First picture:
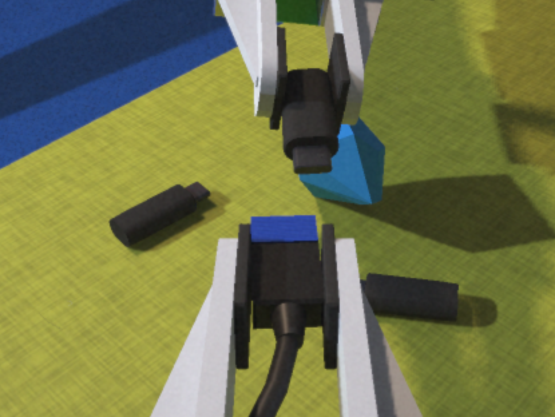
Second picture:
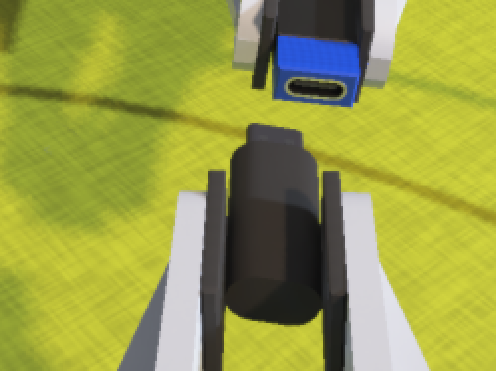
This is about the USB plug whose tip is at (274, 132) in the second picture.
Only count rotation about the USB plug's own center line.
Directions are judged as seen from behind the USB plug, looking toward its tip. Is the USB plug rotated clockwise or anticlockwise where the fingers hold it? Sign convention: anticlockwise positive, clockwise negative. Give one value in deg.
-11

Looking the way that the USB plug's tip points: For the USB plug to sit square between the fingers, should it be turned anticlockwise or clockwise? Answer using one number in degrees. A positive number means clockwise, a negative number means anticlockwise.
-11

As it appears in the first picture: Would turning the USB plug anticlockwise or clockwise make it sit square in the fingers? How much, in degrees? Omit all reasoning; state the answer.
11° clockwise

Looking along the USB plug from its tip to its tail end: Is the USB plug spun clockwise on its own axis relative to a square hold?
No

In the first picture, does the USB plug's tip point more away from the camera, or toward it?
Toward
